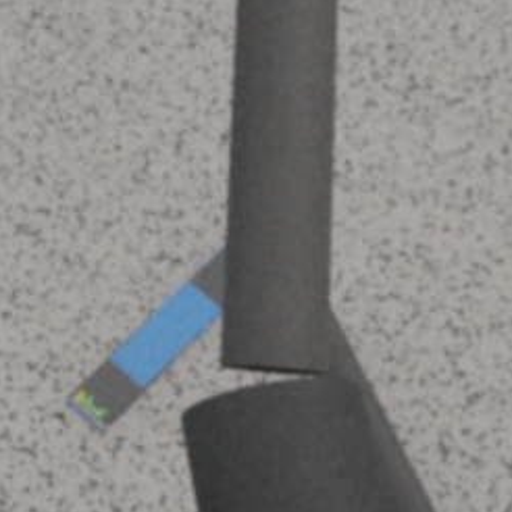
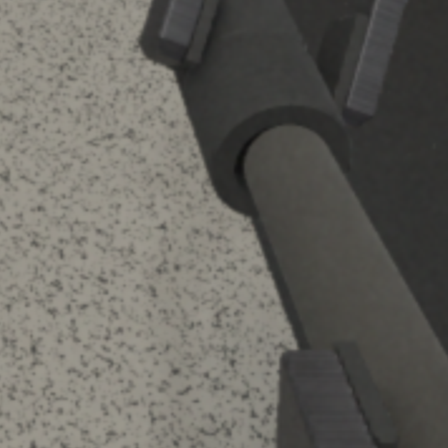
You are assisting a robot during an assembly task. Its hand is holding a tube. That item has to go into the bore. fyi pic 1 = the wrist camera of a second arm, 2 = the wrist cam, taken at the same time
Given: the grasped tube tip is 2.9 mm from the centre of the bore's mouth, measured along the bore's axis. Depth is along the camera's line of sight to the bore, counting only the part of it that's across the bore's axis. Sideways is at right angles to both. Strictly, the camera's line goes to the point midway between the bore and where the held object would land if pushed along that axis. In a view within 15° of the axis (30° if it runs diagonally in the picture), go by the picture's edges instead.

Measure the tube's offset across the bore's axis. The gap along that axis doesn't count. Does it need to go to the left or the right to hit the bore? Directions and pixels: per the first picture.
left

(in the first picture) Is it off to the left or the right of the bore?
right
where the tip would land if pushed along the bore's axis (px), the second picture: (282, 152)
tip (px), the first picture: (273, 370)
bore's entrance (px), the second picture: (281, 163)
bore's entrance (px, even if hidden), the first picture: (268, 401)
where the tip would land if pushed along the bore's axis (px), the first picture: (279, 397)
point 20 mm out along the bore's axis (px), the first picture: (230, 225)
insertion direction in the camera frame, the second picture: [-0.11, -0.47, 0.88]
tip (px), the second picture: (288, 166)
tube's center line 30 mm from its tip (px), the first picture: (283, 94)
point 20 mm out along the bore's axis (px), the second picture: (325, 266)
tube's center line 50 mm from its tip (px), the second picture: (379, 359)
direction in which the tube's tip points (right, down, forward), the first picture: [-0.09, 0.98, -0.19]

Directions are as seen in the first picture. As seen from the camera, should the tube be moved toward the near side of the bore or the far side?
far

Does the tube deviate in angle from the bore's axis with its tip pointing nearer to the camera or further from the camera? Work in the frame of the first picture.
further

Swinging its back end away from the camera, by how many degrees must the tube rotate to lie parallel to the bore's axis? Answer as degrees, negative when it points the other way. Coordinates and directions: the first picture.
9.3

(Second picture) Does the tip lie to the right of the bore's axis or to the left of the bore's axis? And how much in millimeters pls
right, 0.6 mm
